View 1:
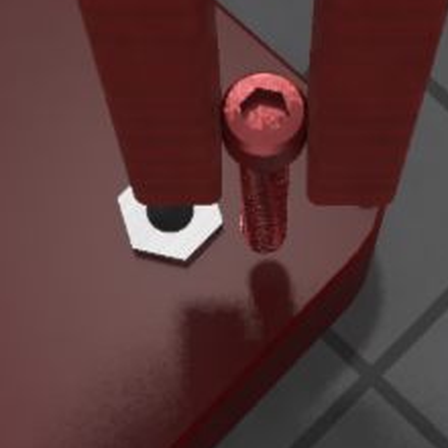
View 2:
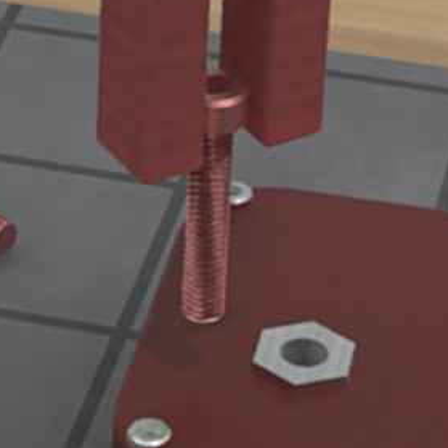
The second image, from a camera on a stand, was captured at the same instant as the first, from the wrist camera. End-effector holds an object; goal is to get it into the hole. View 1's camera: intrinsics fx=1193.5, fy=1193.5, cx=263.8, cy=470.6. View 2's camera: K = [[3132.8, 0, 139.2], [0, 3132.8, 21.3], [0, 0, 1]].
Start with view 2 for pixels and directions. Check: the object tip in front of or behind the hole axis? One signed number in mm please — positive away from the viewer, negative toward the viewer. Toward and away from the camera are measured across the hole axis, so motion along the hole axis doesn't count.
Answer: -2.0

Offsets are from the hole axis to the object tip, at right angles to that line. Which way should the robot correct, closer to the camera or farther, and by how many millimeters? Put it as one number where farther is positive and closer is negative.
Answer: +2.0 mm

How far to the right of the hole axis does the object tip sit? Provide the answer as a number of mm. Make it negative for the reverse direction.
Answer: -12.0

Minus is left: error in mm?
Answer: -12.0 mm
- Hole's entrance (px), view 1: (170, 209)
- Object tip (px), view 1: (264, 233)
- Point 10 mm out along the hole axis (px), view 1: (163, 177)
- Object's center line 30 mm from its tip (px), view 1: (264, 114)
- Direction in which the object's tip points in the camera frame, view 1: [0.00, 0.15, 0.99]
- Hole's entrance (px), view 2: (304, 352)
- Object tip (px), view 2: (202, 311)
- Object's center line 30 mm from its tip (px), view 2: (214, 90)
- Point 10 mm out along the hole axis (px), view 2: (309, 282)
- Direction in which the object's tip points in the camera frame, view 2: [-0.03, 0.86, 0.51]
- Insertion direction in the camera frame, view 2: [-0.03, 0.86, 0.51]
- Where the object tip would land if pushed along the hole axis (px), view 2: (200, 356)
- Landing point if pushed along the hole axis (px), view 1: (264, 252)
